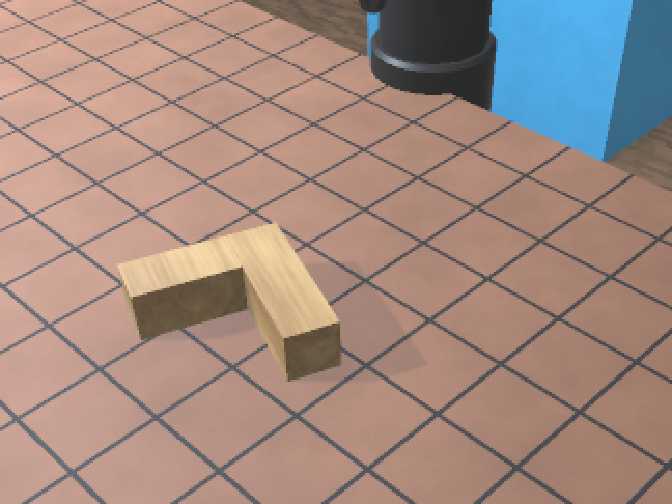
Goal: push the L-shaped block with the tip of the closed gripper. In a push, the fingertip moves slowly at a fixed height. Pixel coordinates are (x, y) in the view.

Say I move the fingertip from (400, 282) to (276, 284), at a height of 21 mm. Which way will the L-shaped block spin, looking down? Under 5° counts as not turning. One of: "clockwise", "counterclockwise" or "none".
none
